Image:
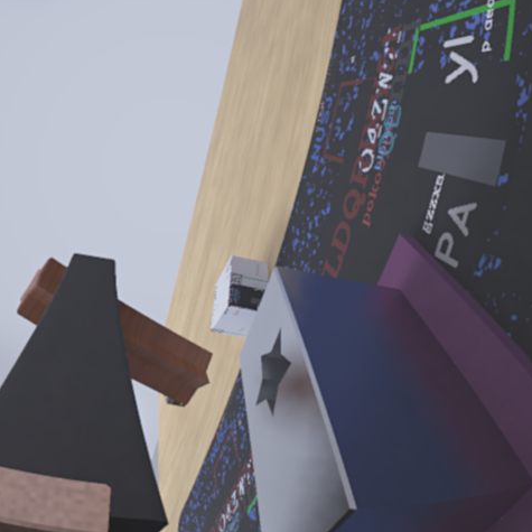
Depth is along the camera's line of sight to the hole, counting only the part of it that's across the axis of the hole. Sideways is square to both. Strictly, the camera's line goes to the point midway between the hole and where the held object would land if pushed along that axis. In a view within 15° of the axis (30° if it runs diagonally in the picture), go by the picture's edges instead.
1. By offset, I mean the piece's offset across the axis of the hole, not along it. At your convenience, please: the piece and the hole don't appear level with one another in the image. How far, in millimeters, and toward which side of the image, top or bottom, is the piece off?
Toward the bottom, 4 mm
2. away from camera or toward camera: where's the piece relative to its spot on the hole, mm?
away from camera, 29 mm
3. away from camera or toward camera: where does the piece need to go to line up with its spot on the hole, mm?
toward camera, 29 mm
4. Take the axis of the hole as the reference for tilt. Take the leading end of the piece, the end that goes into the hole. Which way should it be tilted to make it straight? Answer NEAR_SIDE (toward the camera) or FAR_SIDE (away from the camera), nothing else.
NEAR_SIDE
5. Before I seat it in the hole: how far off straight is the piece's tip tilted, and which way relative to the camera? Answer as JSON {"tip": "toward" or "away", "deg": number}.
{"tip": "away", "deg": 19}
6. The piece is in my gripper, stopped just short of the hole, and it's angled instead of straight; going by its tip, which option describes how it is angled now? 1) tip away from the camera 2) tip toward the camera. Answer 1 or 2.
1
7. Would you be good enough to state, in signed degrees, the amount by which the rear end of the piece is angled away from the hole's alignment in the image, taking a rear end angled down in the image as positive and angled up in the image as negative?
-15°
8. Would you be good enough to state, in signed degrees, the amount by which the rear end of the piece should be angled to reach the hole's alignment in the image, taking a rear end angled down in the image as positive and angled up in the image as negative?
+15°
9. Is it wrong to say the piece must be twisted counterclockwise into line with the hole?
No
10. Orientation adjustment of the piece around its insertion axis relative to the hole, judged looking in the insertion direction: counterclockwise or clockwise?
counterclockwise
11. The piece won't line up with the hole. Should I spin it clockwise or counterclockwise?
Spin it 15° counterclockwise.
